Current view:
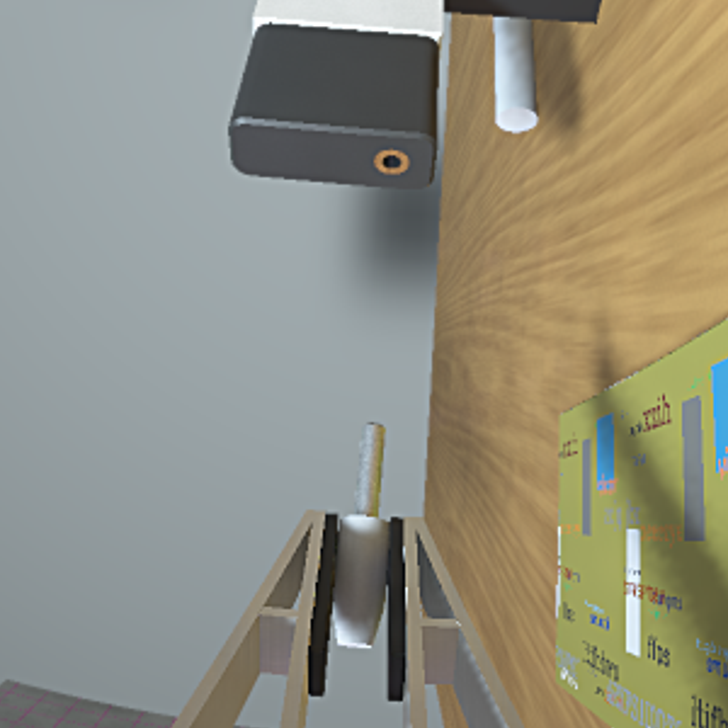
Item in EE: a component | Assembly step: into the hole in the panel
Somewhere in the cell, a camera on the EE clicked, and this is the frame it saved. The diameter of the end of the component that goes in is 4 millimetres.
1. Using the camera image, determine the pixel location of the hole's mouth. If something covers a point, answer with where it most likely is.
(391, 162)
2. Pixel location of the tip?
(374, 425)
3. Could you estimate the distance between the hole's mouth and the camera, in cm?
20.2 cm
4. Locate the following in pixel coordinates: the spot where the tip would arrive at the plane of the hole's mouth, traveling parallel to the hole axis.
(391, 152)
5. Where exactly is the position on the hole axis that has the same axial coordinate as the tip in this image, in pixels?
(374, 433)
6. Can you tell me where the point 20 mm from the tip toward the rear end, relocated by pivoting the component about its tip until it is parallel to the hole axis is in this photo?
(368, 530)
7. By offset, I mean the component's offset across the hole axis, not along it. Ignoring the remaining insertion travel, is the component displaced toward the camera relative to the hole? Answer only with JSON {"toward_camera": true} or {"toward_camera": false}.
{"toward_camera": true}
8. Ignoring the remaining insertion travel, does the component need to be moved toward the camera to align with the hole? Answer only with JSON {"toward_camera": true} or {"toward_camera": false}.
{"toward_camera": false}
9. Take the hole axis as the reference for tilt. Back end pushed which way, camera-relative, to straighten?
Toward the camera.
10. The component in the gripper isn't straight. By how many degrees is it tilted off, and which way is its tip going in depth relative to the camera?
6.2°, tip toward the camera
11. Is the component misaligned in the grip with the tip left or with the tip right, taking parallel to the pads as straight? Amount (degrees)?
Right, 1.7 degrees
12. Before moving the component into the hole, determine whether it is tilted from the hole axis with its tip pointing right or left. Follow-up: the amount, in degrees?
Right, 1.5 degrees
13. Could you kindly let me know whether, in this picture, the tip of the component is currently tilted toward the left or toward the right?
The tip is tilted toward the right.
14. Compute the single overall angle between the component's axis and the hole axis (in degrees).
6.4 degrees
